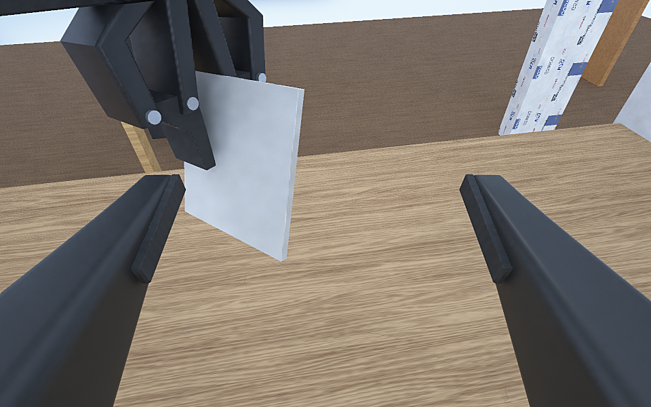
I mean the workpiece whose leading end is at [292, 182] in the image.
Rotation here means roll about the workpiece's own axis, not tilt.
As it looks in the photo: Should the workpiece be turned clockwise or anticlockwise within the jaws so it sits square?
anticlockwise
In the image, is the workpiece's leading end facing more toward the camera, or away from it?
toward
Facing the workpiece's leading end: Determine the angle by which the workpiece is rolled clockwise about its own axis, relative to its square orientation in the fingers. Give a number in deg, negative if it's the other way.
18
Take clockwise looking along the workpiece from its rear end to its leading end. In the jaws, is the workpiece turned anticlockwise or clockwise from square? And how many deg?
18 degrees anticlockwise
